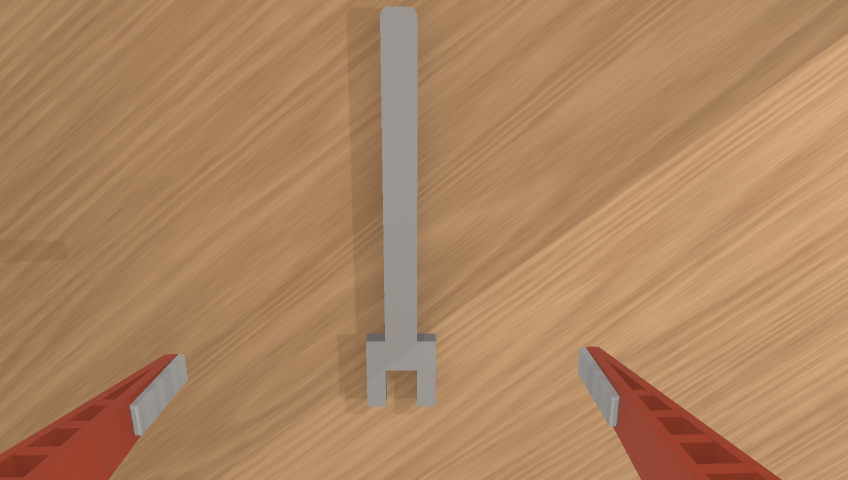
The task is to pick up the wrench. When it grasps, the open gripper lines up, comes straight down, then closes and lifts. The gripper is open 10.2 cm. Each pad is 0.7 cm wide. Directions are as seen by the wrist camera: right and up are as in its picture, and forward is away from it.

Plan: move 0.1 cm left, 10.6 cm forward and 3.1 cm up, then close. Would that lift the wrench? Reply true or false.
true

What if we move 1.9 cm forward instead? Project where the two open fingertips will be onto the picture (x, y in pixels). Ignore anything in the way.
[216, 351] and [558, 345]

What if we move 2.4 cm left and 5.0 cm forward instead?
[183, 332] and [468, 327]

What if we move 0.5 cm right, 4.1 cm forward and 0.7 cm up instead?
[257, 317] and [558, 312]

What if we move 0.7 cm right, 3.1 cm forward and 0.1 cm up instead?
[252, 338] and [570, 332]

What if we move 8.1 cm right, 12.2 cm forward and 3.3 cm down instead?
[462, 372] and [667, 369]

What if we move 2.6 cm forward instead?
[225, 346] and [553, 340]

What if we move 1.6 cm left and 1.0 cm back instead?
[99, 378] and [522, 370]

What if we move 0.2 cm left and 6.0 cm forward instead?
[253, 327] and [524, 323]
